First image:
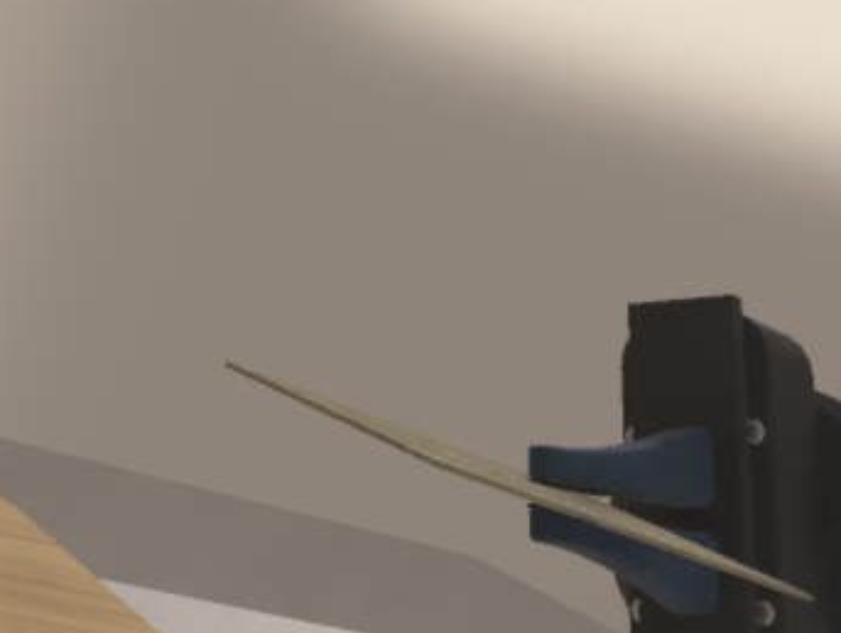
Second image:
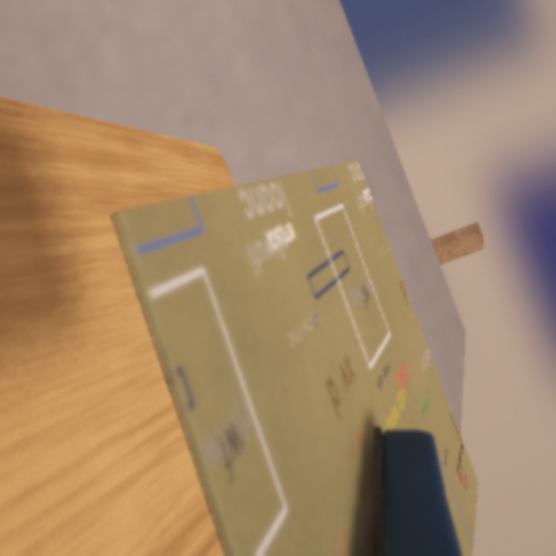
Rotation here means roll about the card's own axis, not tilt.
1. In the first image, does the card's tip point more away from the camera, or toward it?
Toward

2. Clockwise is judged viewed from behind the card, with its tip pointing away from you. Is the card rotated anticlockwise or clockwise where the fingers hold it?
Anticlockwise

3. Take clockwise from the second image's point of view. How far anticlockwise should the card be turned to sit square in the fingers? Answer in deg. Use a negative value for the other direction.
-21
